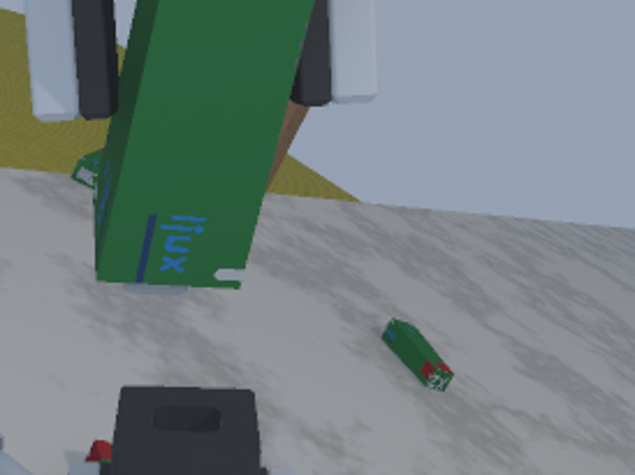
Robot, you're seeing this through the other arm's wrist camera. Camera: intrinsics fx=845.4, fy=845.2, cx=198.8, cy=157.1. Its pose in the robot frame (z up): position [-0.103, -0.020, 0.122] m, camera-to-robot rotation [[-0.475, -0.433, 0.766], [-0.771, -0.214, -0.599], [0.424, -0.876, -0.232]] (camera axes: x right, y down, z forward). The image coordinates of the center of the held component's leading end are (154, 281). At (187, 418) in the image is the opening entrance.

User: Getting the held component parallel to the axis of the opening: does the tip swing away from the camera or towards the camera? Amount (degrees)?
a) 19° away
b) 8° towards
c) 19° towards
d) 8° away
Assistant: c
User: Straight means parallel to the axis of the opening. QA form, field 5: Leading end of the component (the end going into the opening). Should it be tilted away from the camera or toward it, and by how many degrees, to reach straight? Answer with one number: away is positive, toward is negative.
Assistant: -19°
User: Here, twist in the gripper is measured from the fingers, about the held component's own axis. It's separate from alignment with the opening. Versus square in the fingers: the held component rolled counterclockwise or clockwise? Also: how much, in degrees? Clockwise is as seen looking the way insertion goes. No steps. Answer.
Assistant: 5° counterclockwise
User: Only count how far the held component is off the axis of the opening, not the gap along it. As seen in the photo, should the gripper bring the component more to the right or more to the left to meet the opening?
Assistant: It should bring it more to the right.
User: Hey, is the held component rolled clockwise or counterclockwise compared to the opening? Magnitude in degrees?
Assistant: 9° counterclockwise
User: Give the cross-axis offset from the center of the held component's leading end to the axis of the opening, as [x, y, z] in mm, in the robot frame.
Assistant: [-0.8, -3.4, 1.4]
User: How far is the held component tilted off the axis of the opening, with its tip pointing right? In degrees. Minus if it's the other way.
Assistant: -9
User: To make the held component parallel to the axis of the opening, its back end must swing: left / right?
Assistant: Left
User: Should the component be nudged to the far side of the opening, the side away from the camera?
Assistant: Yes
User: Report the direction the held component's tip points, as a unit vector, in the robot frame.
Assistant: [0.20, -0.36, -0.91]
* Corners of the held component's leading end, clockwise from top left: (120, 266), (184, 270), (188, 296), (122, 293)
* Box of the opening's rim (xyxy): [151, 405, 222, 432]
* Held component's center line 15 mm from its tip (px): (184, 154)
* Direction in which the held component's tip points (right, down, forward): [-0.20, 0.79, 0.58]
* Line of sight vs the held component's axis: 46°
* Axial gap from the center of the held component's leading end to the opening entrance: 15.4 mm
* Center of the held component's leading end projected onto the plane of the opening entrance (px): (150, 423)
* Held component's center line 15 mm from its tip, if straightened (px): (158, 126)
